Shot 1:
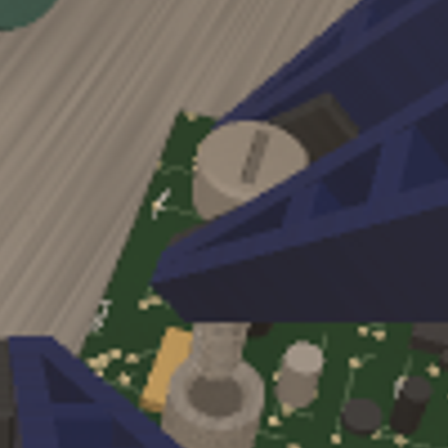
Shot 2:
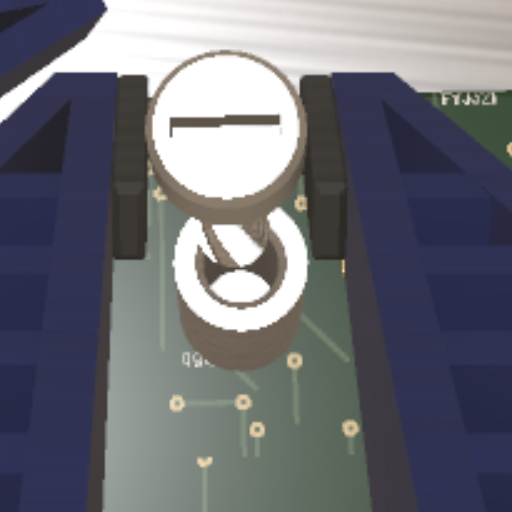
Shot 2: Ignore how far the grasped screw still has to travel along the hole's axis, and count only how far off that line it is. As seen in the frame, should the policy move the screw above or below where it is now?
Below
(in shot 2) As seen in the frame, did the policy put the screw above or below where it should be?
Above
